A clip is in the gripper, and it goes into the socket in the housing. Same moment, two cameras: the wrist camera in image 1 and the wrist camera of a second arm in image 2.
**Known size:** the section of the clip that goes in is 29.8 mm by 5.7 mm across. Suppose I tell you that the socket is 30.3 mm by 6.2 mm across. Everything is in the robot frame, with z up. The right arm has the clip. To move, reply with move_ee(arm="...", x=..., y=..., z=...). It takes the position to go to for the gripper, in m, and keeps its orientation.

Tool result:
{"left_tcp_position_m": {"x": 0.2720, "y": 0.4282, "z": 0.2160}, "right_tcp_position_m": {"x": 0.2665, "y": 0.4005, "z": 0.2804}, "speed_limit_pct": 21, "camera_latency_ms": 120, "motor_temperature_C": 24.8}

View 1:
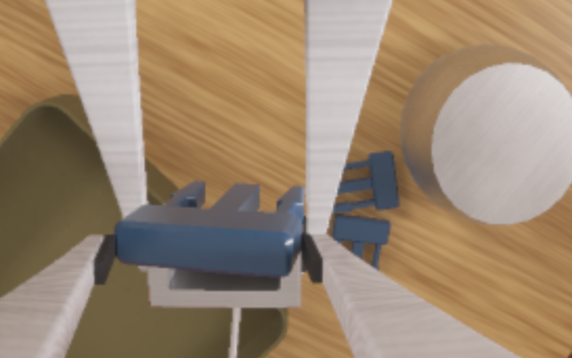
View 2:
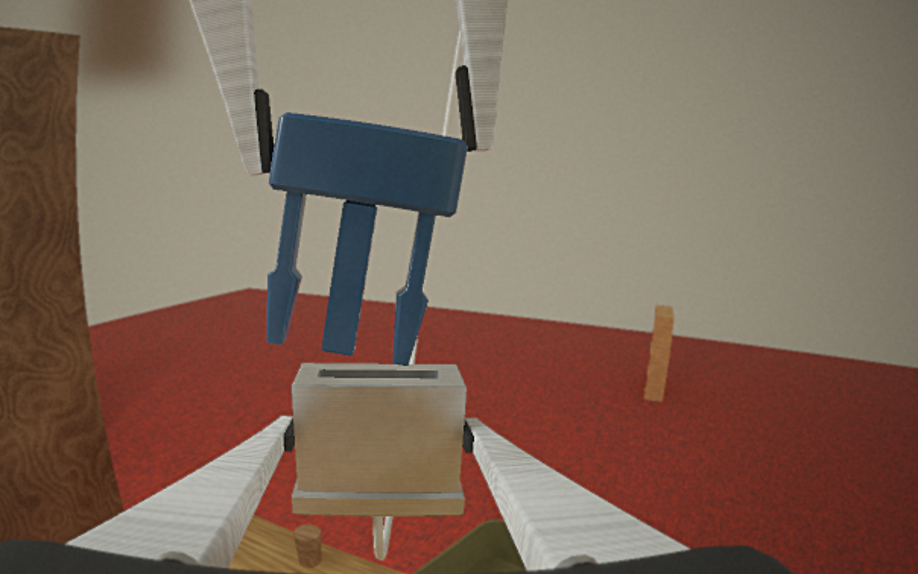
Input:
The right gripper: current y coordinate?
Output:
0.4005 m
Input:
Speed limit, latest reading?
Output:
21%
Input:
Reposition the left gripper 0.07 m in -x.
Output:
move_ee(arm="left", x=0.2020, y=0.4282, z=0.2160)
